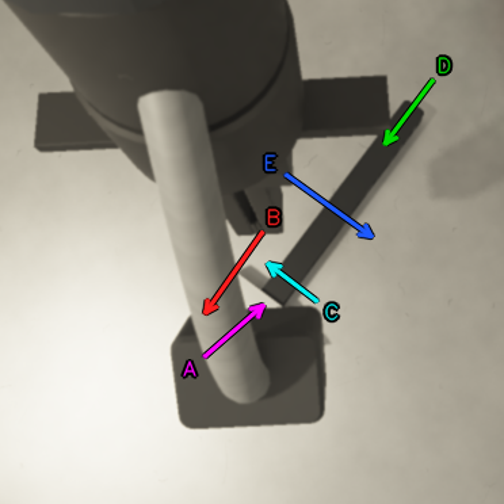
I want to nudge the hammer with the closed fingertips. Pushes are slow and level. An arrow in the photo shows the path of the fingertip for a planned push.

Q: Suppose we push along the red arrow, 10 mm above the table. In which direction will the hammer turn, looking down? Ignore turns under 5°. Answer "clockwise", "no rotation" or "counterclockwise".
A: counterclockwise
